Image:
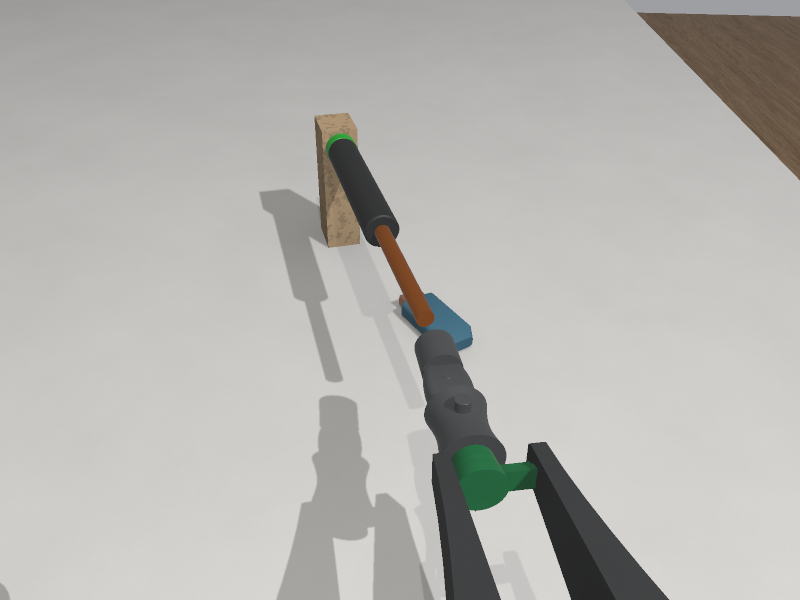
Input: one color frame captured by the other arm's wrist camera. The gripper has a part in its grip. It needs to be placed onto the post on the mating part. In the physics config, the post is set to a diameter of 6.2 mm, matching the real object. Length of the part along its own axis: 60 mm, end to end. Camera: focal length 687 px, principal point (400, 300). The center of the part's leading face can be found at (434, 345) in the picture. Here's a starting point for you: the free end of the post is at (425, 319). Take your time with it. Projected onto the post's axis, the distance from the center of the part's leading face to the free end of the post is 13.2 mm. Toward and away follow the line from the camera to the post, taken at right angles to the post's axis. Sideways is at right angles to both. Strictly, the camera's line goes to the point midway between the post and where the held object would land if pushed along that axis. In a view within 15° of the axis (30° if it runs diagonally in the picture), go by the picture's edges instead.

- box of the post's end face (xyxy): [416, 311, 434, 326]
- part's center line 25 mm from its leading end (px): (451, 396)
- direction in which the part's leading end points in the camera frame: [-0.15, -0.51, 0.85]
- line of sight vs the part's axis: 37°
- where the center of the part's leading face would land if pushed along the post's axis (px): (421, 320)
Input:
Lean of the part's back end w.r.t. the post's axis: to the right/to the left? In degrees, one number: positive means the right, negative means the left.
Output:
-5
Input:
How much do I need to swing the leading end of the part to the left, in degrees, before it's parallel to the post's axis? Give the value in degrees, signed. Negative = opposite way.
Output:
5
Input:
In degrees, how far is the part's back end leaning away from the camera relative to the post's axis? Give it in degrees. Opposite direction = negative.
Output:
-7
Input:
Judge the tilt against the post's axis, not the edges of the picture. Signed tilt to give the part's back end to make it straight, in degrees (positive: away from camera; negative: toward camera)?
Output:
+7°
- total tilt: 8°
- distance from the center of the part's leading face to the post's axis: 1.3 mm
